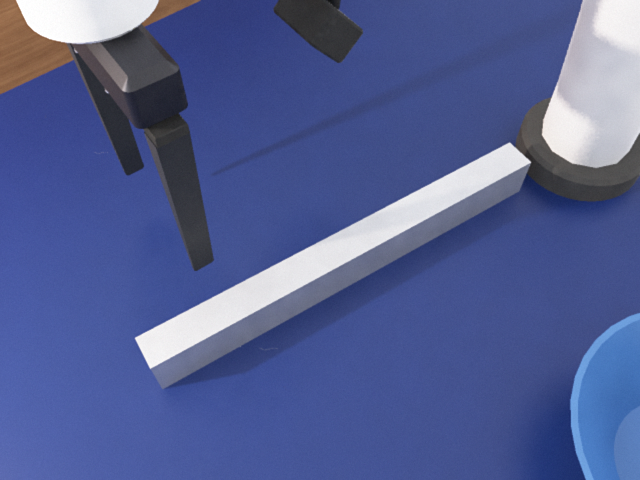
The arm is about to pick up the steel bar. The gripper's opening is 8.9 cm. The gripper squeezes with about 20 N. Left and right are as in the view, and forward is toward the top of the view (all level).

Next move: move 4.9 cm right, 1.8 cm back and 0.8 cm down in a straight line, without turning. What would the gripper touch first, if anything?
The steel bar
